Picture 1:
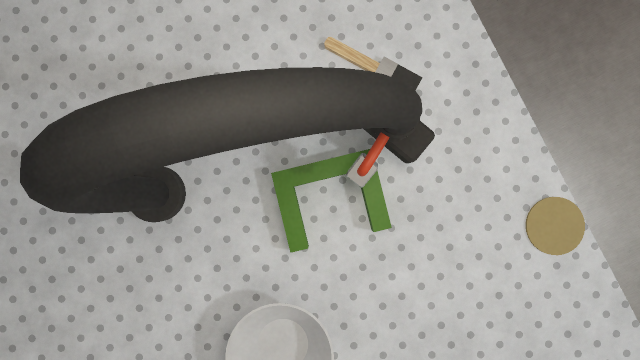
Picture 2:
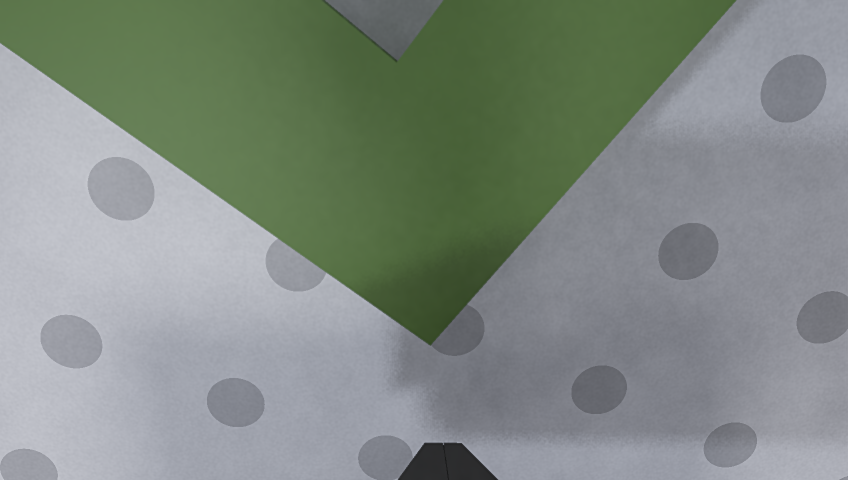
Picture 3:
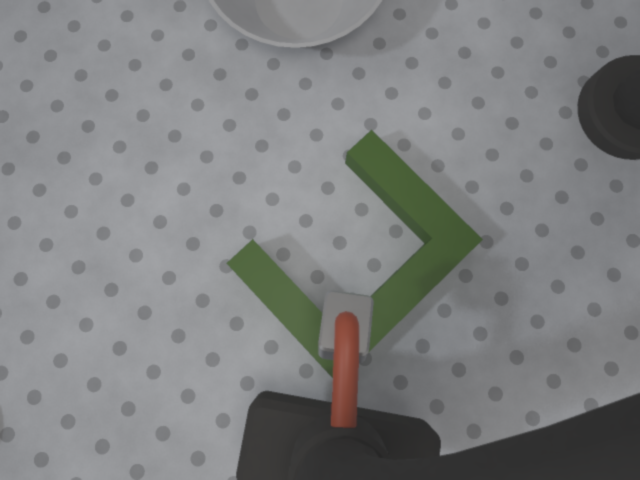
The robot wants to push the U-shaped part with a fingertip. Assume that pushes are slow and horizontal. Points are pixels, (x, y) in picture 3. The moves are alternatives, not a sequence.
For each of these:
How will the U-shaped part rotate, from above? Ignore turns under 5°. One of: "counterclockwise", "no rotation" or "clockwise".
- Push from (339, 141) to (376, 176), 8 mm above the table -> clockwise
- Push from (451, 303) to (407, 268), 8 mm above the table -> counterclockwise
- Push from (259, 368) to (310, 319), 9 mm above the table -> no rotation
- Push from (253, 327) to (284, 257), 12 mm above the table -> clockwise
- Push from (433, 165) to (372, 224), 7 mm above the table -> counterclockwise
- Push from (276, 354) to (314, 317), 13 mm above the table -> no rotation
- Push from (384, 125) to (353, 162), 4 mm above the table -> counterclockwise
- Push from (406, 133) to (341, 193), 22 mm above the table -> counterclockwise
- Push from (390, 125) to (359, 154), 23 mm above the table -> counterclockwise
